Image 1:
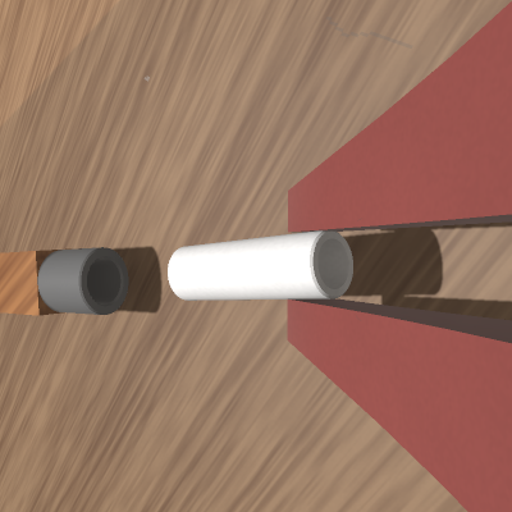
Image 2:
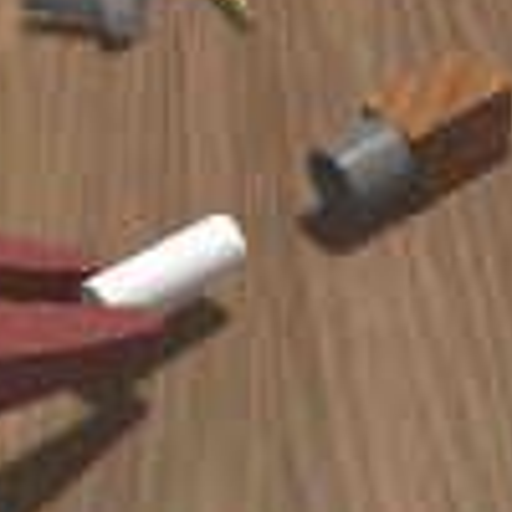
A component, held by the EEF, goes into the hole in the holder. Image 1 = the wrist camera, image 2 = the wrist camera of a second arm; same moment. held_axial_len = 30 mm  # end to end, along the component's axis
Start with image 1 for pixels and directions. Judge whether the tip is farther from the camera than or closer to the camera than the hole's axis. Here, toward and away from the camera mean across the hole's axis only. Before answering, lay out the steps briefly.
Image 1: tip at x=187, y=273, hole at x=105, y=281
Image 2: tip at x=228, y=239, hole at x=331, y=185
Let g be the gap along the axis, d the offset away from image 1's camera, and s the offset downward in image 1
s ≈ -1.6 mm
In image 1 it looks 16.1 mm out along the axis: 0.69 g + 0.72 d + 0.01 s = 16.1
In image 2 it looks -0.8 mm across the axis (down is positive): 0.63 d - 0.77 s = -0.8
Solving: g = 26.7 mm, d = -3.2 mm
So: Closer

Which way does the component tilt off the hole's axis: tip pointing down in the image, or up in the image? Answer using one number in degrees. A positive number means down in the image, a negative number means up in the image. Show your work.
Tip at x=187, y=273
30 mm back along its center line: x=333, y=263
If it were straight, that would be at x=343, y=271
The difference has a component of 7.5 px up in the image
At about 6.42 px/mm, that's 7.5 / 6.42 = 1.2 mm
Its tail end leans asin(1.2 / 30) = 2° that way, so its tip points down in the image
So: +2

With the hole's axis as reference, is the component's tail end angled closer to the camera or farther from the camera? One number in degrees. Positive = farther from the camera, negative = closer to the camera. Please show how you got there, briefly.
If it were straight, the component would be seen about 51° from end-on
It's seen about 46° from end-on
Its tail end leans 51 - 46 = 5° closer to the camera, so its tip points farther from the camera
So: -5

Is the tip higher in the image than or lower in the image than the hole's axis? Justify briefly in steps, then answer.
Tip at x=187, y=273, hole at x=105, y=281
Gap along the axis ≈ 26.8 mm
Pushed straight in, it lands at x=95, y=274
Its miss has a component of 6.7 px up in the image
Scale that way ≈ 4.23 px/mm
Offset = 6.7 / 4.23 = 1.6 mm
So: Higher
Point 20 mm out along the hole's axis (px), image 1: x=172, y=281
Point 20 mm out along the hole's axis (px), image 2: x=253, y=230
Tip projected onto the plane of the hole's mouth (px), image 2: x=336, y=177

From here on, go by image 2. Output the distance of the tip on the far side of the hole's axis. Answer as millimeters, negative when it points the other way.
-3.5
